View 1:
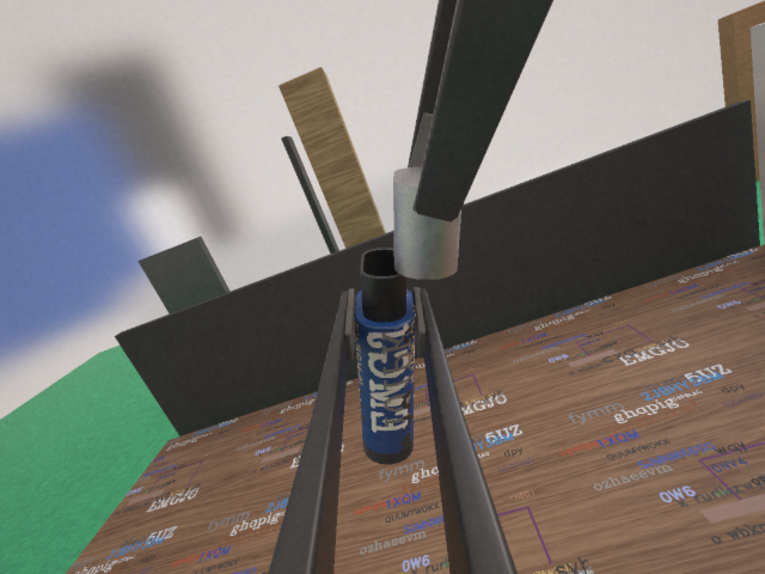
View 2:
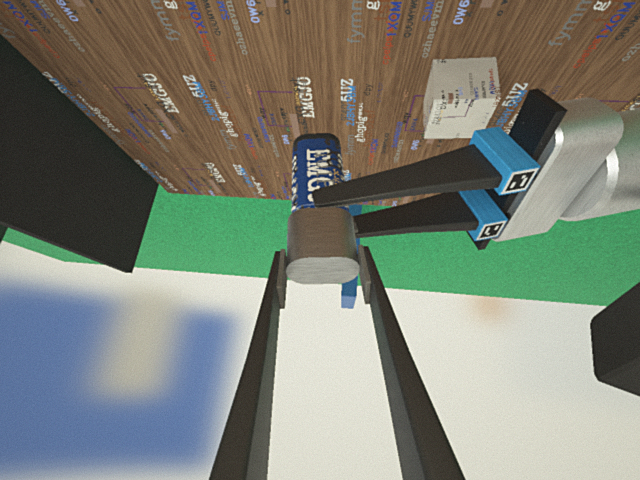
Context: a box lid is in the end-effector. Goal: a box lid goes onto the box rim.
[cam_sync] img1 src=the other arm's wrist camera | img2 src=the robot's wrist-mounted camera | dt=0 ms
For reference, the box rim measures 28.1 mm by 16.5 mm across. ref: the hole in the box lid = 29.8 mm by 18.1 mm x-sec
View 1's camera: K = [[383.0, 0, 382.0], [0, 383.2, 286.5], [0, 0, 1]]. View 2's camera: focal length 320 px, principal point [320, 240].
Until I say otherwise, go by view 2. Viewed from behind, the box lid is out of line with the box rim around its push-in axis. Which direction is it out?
Clockwise

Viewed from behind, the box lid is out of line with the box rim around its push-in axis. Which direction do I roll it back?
Counterclockwise

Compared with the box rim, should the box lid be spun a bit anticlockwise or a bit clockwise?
anticlockwise

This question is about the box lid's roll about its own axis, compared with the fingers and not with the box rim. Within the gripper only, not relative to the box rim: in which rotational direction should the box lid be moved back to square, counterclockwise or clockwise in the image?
Counterclockwise

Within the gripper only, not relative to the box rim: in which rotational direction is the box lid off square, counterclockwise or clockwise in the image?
Clockwise

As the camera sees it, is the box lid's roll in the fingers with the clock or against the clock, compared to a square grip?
with the clock

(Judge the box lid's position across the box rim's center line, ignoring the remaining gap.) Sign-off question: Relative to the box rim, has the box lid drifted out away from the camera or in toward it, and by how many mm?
In toward the camera, 15.4 mm
